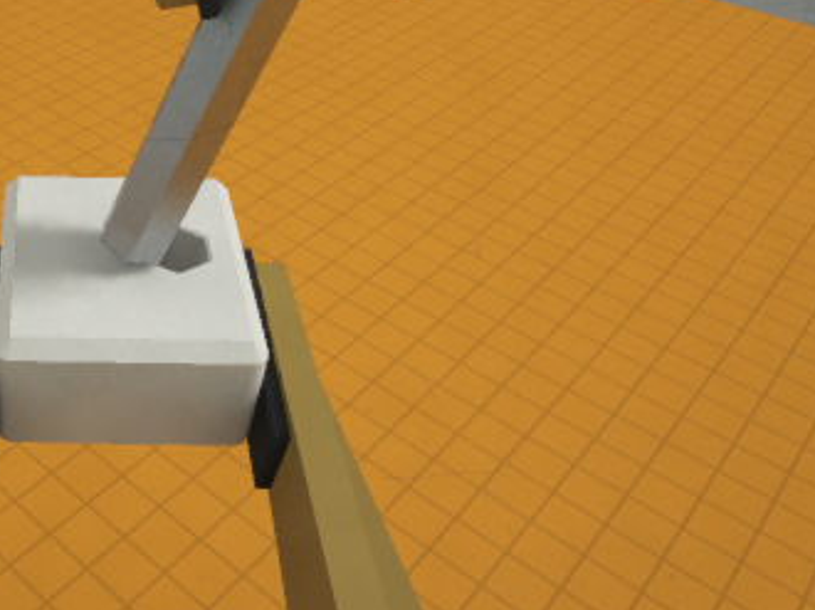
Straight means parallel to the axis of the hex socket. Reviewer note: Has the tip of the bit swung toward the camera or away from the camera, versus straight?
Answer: The tip has swung 8° toward the camera.
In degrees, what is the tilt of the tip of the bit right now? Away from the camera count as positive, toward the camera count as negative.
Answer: -8°
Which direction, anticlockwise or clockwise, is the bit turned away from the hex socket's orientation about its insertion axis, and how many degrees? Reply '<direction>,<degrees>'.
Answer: clockwise,11
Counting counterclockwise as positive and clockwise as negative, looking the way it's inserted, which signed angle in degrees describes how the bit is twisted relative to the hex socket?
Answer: -11°
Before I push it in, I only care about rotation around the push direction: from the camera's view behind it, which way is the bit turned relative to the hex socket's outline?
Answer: Clockwise
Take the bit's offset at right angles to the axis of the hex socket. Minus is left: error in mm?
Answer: -5.5 mm
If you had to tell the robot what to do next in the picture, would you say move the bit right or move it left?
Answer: I'd say move it right.
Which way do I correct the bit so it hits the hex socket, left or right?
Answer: right
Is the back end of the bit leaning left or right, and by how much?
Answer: Right, 18°
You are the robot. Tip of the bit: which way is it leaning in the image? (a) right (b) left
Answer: b
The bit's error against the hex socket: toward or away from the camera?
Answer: Toward
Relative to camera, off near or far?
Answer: Near
